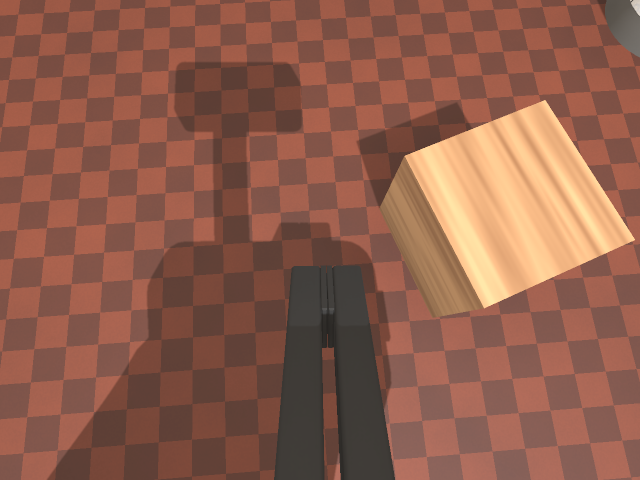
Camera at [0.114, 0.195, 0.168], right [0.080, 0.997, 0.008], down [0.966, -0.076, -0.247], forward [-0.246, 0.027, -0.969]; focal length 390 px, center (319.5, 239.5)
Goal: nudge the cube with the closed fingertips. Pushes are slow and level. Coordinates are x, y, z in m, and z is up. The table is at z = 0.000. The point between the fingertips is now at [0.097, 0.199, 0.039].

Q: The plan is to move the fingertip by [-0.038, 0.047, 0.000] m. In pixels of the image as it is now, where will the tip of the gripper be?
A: [448, 168]

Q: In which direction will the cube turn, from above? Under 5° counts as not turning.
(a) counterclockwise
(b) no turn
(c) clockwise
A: c
